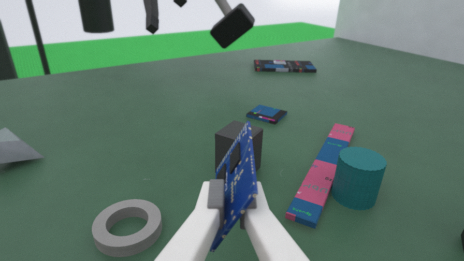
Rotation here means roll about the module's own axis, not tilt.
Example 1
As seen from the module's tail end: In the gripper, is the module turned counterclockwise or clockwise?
clockwise
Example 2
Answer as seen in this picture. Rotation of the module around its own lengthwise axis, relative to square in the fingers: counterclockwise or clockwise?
clockwise
